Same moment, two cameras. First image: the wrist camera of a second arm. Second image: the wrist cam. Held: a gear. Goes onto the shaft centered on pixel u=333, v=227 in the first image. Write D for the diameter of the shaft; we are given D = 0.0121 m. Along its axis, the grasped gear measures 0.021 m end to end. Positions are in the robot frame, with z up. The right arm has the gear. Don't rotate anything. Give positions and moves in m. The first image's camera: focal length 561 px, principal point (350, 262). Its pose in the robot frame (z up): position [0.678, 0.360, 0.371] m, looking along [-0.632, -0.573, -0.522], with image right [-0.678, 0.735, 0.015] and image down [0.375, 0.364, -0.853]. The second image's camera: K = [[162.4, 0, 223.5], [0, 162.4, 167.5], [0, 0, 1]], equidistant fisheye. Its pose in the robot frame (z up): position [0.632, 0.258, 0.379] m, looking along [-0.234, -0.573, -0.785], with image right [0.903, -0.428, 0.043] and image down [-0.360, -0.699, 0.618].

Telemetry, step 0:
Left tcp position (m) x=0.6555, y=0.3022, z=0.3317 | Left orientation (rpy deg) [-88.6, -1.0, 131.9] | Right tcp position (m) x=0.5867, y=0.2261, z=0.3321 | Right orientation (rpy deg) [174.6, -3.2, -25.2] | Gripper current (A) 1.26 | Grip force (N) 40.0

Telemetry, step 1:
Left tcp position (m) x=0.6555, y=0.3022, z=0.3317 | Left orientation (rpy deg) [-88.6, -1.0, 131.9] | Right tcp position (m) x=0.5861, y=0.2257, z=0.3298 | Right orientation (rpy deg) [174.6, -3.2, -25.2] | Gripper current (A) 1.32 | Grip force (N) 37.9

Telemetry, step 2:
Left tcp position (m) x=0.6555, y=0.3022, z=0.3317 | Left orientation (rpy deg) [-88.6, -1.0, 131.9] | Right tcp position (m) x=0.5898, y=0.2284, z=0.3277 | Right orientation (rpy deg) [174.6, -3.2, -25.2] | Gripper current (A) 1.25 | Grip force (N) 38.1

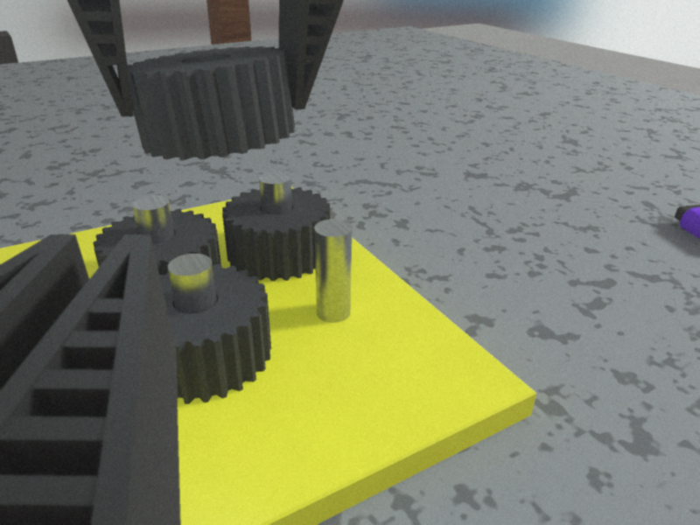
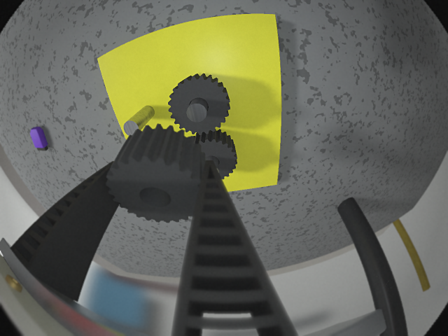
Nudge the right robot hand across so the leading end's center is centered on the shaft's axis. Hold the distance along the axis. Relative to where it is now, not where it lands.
x=-0.0258, y=0.0193, z=0.0000
